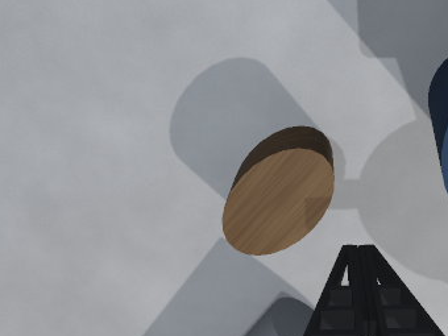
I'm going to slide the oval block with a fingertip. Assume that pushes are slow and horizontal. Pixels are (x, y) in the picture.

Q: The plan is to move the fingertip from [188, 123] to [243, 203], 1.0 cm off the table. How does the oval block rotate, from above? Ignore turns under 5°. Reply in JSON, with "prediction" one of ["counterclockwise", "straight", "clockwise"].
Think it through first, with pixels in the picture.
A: In the picture, it goes mostly down.
The center of mass is at [279, 189]. Projected to the push's height, it's at [280, 184].
The push's line passes left of the center of mass.
Pushing down, left of the center of mass, turns it counterclockwise.
Answer: {"prediction": "counterclockwise"}
